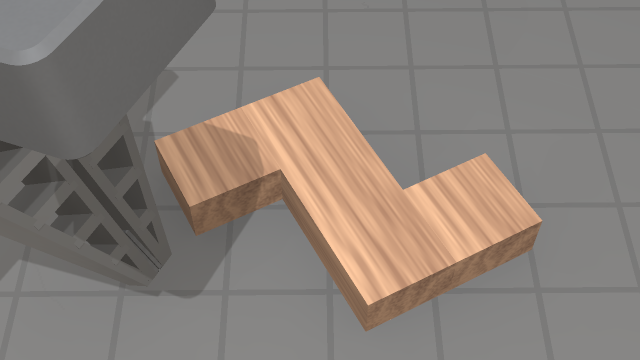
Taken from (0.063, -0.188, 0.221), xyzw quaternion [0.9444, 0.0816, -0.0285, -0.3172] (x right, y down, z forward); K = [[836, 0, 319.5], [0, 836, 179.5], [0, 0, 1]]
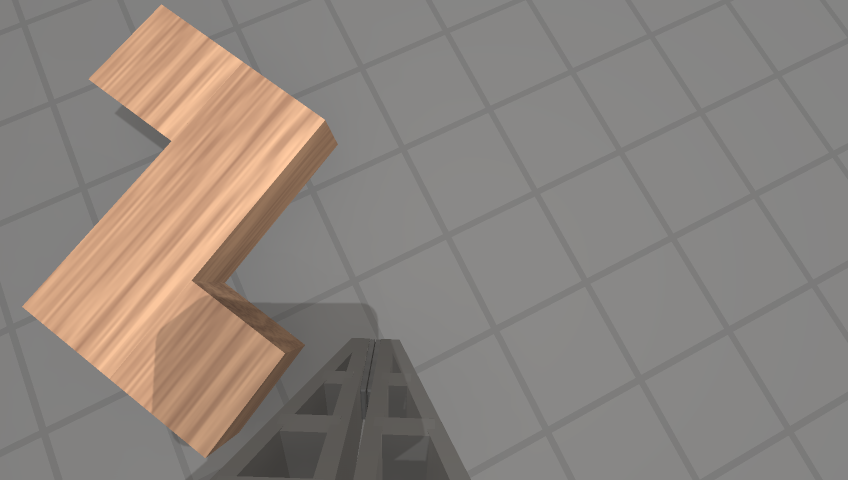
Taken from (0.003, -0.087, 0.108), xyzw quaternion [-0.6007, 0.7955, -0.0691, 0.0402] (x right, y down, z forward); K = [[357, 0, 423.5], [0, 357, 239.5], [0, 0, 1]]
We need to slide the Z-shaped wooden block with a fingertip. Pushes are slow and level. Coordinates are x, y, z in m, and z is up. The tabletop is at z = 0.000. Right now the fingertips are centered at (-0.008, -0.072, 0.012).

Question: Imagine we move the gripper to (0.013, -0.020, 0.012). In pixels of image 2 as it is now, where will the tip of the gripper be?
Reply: (158, 331)

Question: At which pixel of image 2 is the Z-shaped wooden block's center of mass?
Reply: (199, 215)

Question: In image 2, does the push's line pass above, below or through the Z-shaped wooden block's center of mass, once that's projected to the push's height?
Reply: Below it

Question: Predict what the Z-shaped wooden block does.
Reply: It slides, and turns clockwise by about 30° (seen from above).
